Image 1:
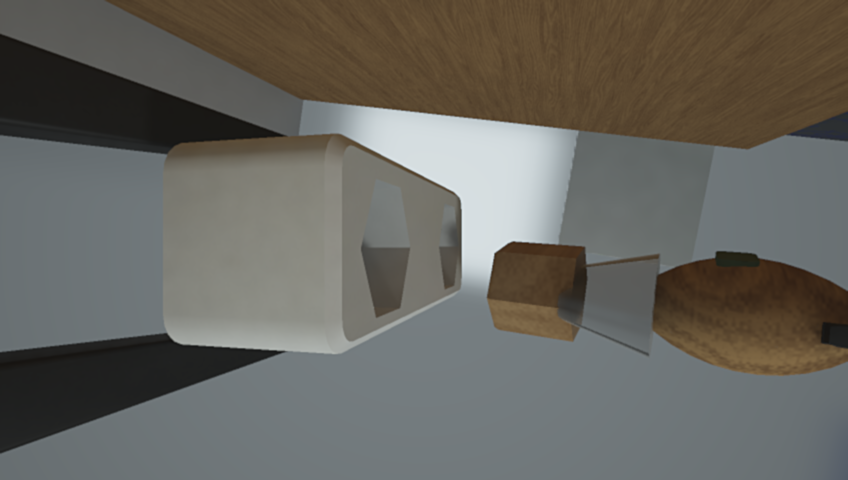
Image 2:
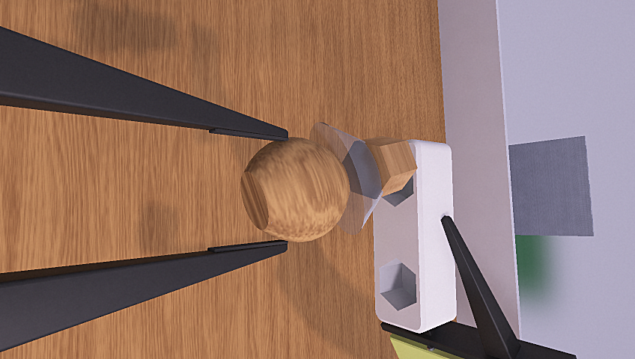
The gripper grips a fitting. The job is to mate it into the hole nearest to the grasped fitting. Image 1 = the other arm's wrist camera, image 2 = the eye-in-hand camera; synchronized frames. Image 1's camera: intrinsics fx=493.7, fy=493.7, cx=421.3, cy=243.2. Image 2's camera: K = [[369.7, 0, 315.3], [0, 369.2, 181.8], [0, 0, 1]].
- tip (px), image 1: [501, 284]
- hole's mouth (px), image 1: [449, 246]
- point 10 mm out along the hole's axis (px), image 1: [485, 246]
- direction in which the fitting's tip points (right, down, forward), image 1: [-0.89, -0.08, 0.45]
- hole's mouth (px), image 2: [394, 180]
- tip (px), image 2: [393, 162]
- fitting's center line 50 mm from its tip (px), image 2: [318, 182]
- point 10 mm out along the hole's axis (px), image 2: [381, 180]
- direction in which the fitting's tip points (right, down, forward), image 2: [0.71, -0.19, 0.68]
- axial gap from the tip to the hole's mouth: 13.6 mm
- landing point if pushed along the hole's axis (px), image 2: [411, 163]
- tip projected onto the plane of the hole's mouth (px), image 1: [455, 283]

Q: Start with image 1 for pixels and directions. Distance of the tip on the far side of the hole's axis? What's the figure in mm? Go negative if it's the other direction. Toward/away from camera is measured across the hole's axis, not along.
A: 8.7

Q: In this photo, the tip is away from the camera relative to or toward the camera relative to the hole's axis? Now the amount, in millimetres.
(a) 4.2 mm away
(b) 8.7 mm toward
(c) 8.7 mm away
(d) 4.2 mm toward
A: c

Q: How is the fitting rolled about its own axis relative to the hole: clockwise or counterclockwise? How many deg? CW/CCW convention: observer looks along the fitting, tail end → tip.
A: counterclockwise, 13.4 deg

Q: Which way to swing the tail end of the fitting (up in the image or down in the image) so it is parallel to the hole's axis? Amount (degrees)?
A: up, 4.9 deg

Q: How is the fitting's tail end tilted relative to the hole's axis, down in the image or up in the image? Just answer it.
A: down

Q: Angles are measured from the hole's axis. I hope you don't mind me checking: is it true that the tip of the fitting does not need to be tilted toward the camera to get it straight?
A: No

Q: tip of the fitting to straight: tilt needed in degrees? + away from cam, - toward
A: -11.6°

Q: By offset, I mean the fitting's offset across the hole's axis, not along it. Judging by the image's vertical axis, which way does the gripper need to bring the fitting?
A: Up

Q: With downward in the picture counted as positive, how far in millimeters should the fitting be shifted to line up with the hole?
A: -10.6 mm

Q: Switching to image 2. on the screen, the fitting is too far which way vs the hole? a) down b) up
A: b

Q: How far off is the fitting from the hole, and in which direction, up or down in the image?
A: 9.2 mm up
